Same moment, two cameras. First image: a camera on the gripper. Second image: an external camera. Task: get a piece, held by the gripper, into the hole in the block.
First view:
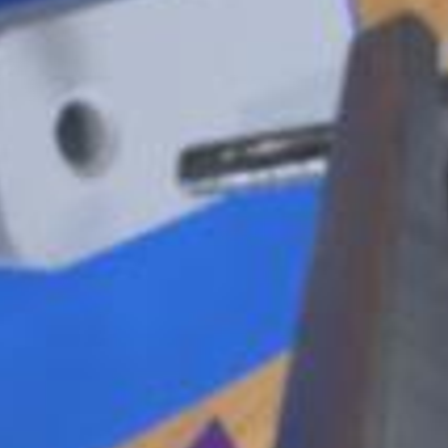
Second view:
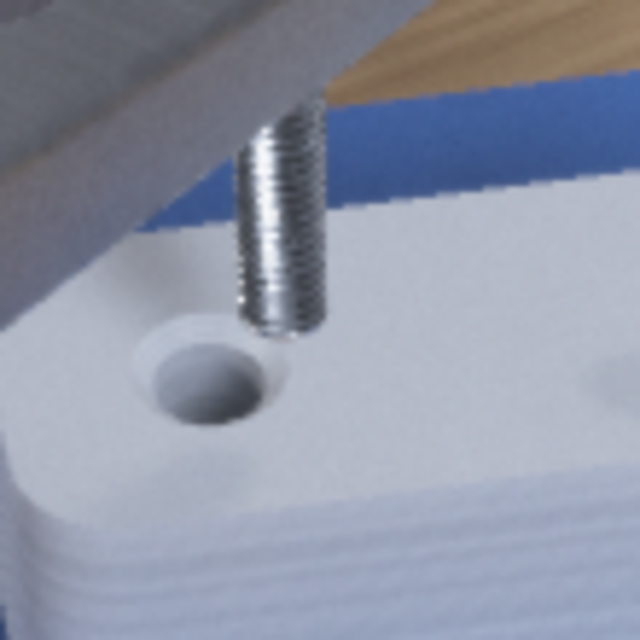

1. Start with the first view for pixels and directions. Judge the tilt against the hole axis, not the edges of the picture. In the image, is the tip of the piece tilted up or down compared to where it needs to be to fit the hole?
down
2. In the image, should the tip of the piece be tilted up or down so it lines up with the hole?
up
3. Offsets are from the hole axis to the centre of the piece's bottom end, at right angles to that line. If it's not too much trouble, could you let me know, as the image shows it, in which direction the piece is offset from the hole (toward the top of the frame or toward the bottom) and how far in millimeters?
Toward the bottom of the frame, 3.8 mm
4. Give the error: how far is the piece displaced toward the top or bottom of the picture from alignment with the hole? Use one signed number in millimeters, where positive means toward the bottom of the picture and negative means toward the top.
+3.8 mm
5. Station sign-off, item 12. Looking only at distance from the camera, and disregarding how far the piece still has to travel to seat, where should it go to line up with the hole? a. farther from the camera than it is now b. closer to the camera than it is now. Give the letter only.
b
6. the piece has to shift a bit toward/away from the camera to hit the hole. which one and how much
toward, 4.5 mm
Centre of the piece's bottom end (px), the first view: (192, 171)
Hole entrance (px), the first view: (88, 132)
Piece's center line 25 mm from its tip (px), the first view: (416, 134)
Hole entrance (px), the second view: (208, 369)
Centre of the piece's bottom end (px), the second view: (283, 313)
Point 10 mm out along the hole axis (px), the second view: (204, 242)
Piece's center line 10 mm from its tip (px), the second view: (279, 169)
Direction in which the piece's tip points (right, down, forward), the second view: [-0.05, 0.68, 0.74]
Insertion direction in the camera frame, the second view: [-0.06, 0.60, 0.80]
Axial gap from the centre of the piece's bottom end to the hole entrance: 8.7 mm
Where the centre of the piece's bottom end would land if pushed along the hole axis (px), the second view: (285, 423)
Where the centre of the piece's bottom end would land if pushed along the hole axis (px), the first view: (124, 172)
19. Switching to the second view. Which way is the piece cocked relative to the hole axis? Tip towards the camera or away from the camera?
Towards
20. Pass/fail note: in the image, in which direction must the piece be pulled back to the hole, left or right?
Left
